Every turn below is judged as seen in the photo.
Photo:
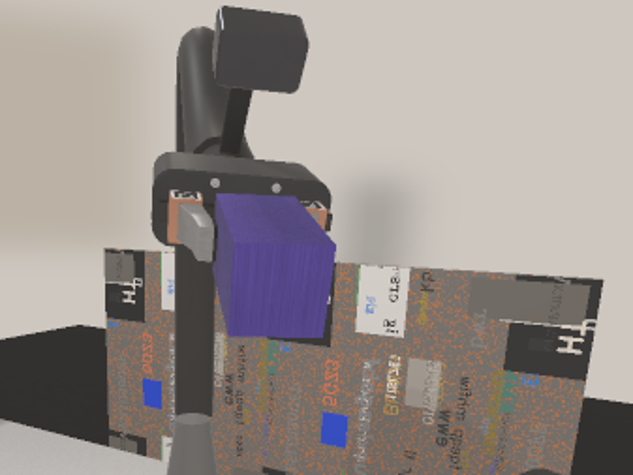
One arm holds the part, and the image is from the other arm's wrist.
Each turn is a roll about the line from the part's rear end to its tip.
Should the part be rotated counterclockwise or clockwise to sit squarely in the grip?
Clockwise
